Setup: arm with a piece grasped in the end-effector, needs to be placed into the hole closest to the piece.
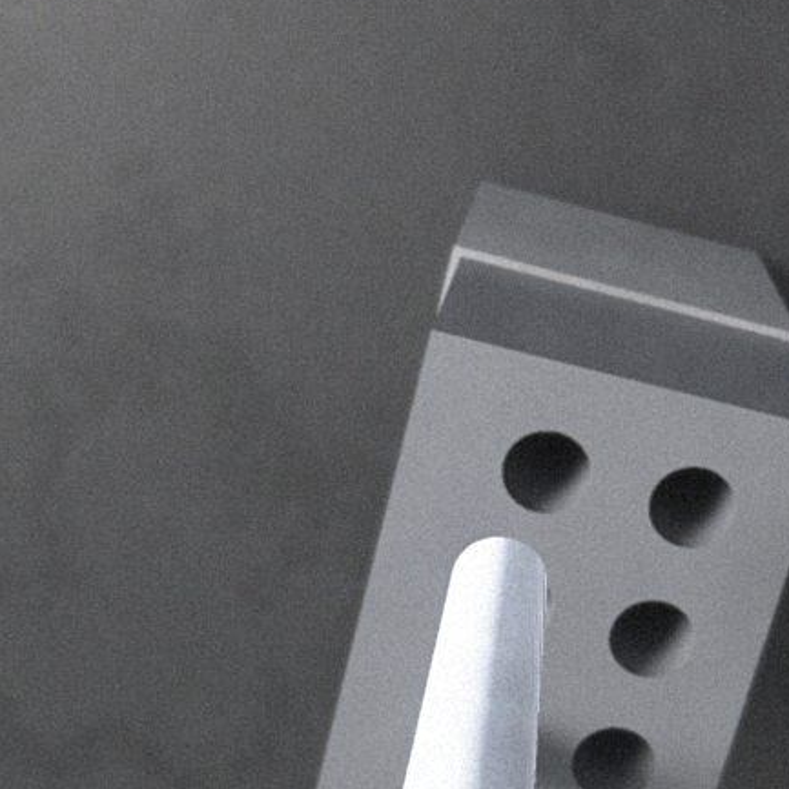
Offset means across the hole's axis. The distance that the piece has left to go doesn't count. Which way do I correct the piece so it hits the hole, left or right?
right

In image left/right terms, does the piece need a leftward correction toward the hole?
No

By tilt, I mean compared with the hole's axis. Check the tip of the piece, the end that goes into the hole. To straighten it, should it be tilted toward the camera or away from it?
Toward the camera

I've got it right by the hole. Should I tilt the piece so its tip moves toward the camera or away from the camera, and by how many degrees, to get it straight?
Tip toward the camera, 2°
